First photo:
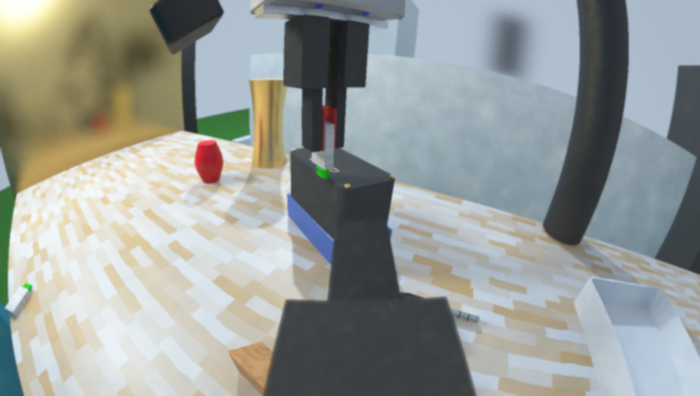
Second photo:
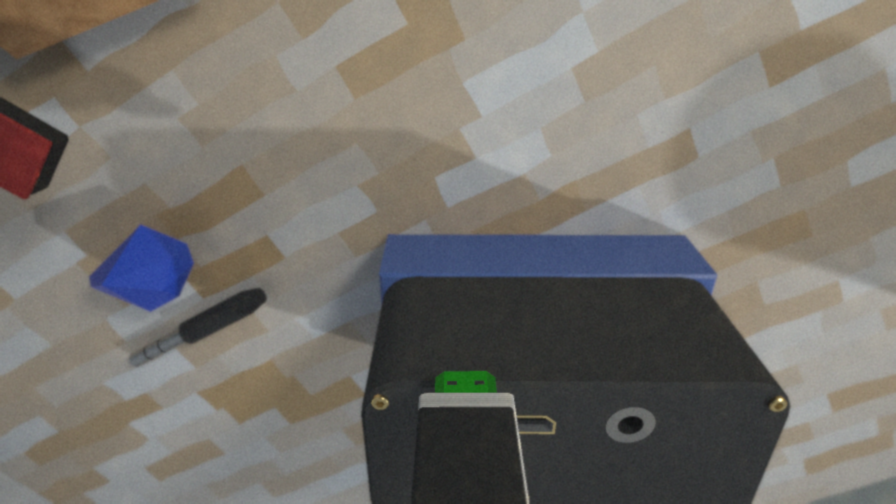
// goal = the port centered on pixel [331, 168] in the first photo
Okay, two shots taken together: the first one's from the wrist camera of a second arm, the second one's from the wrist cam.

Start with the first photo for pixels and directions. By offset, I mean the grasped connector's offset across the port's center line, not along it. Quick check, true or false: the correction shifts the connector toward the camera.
False

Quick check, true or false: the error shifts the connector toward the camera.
True

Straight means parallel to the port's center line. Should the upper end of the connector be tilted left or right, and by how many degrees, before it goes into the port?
Right, 2 degrees

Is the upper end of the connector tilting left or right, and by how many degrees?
Left, 2 degrees
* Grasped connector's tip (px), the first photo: (322, 175)
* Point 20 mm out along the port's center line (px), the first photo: (332, 146)
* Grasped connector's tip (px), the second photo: (465, 378)
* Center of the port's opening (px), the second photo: (524, 424)
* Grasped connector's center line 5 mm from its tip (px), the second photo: (465, 392)
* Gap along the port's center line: 2.4 mm
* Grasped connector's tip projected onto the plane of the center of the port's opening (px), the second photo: (465, 371)
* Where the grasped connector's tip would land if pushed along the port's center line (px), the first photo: (322, 178)
